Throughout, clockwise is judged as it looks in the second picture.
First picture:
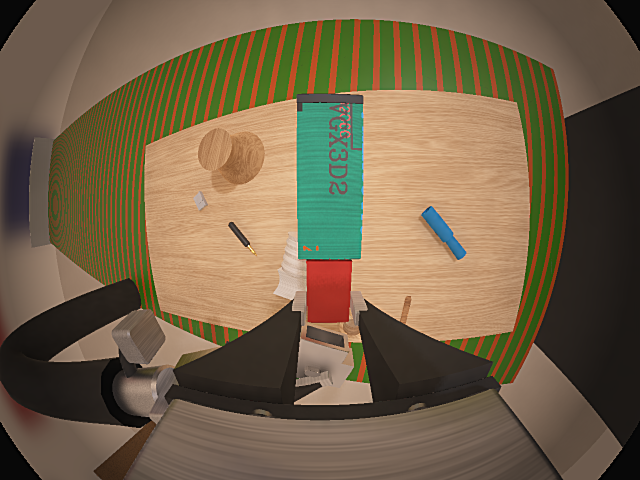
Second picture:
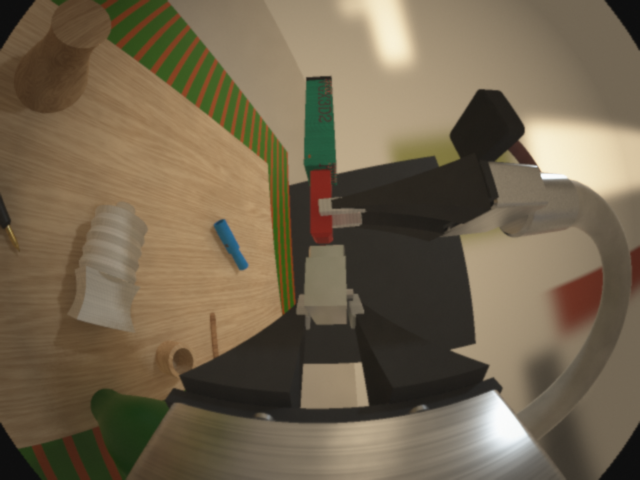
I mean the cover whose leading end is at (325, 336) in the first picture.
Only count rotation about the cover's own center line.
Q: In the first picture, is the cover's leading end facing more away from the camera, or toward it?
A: Toward

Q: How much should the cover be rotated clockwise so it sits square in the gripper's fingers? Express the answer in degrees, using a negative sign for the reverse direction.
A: 5.7

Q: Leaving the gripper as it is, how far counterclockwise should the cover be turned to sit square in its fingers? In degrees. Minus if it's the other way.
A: -5.7
